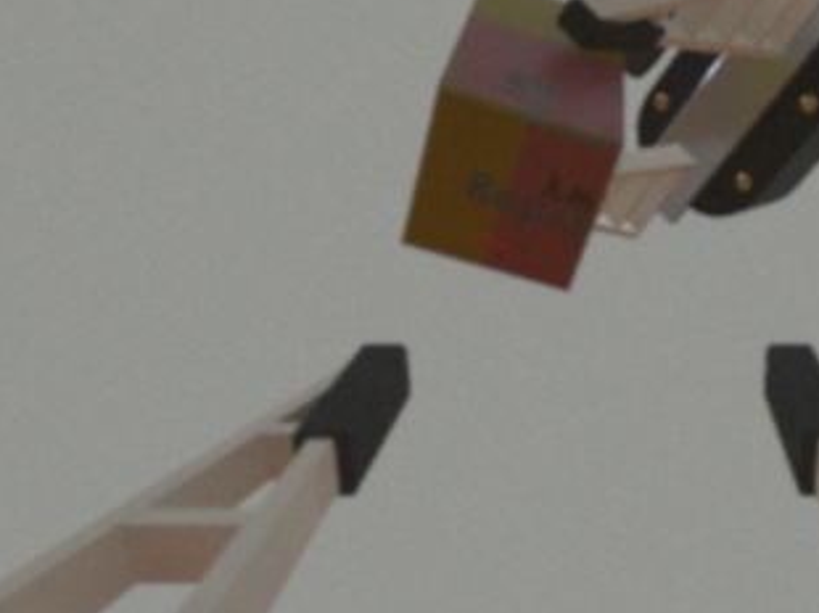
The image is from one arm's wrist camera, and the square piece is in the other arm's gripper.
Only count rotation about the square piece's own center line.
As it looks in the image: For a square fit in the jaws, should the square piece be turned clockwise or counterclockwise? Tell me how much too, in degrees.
Clockwise, 14 degrees
